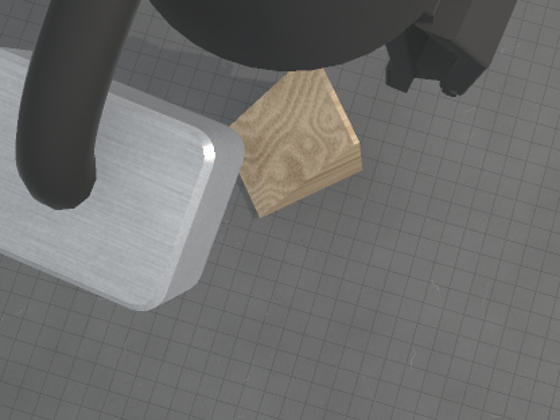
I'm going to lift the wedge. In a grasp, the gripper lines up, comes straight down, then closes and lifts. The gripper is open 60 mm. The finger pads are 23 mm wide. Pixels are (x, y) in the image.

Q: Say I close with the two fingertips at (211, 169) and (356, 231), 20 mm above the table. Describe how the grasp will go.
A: It slips out of the fingers as they lift.
